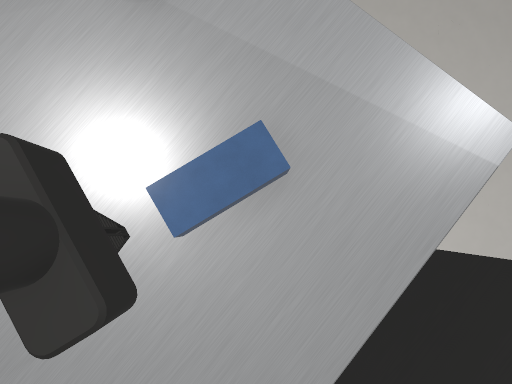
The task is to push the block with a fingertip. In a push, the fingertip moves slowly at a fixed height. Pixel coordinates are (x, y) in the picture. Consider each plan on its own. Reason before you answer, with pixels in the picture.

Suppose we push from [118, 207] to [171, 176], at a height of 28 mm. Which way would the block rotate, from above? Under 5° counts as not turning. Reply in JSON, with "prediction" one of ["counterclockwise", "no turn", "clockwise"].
Center of mass: [220, 180]
Looking along the push, its line passes 27 mm left of the center of mass.
Pushing on the left turns it clockwise.
Answer: {"prediction": "clockwise"}

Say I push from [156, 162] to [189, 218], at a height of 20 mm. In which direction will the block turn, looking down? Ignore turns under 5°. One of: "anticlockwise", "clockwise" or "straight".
Center of mass: [220, 180]
Looking along the push, its line passes 47 mm right of the center of mass.
Pushing on the right turns it counterclockwise.
Answer: anticlockwise

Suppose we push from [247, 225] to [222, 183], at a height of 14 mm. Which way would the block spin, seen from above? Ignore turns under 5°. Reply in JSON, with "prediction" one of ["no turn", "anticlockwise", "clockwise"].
Center of mass: [220, 180]
The line of the push goes through the center of mass.
That leaves almost no lever to turn it.
Answer: {"prediction": "no turn"}

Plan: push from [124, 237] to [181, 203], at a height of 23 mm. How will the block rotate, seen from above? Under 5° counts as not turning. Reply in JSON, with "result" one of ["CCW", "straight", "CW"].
Center of mass: [220, 180]
Looking along the push, its line passes 1 mm right of the center of mass.
That leaves almost no lever to turn it.
Answer: {"result": "straight"}

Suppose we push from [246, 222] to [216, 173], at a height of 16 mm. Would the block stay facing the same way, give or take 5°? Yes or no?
Center of mass: [220, 180]
The line of the push goes through the center of mass.
That leaves almost no lever to turn it.
Answer: Yes

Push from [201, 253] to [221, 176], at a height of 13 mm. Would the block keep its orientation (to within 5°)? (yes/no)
Center of mass: [220, 180]
Looking along the push, its line passes 1 mm left of the center of mass.
The fingertip meets that side 45° from head-on, so it slides along it, and the force ends up left of the center of mass.
That turns it clockwise.
Answer: no
